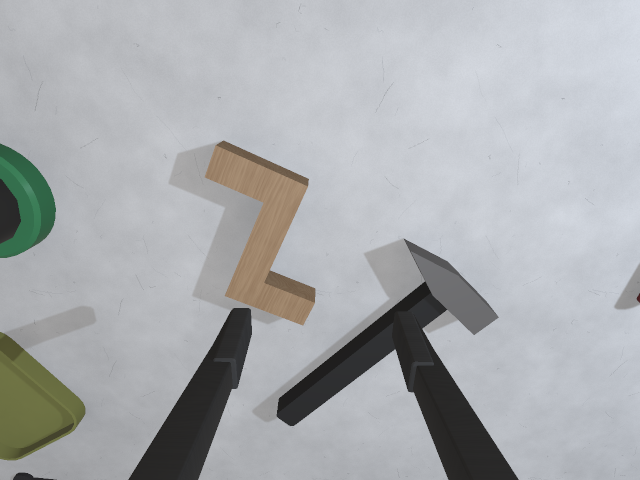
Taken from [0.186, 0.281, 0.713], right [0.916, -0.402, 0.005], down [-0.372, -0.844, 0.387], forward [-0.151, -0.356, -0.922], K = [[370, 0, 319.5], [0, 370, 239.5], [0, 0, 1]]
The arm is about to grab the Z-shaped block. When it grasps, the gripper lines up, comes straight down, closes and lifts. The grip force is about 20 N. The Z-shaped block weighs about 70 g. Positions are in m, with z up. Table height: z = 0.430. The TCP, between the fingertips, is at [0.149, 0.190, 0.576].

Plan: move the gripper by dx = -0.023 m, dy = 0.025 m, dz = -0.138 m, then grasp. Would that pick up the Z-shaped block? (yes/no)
yes

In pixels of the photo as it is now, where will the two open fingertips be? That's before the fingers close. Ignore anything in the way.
[239, 201] and [321, 203]

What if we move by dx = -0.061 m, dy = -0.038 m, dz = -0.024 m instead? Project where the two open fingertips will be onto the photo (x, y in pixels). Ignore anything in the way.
[194, 383] and [305, 385]

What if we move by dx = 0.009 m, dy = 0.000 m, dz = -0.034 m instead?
[278, 277] and [397, 280]

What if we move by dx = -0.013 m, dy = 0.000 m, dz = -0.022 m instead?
[235, 304] and [360, 307]

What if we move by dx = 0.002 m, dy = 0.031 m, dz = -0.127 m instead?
[262, 185] and [348, 187]
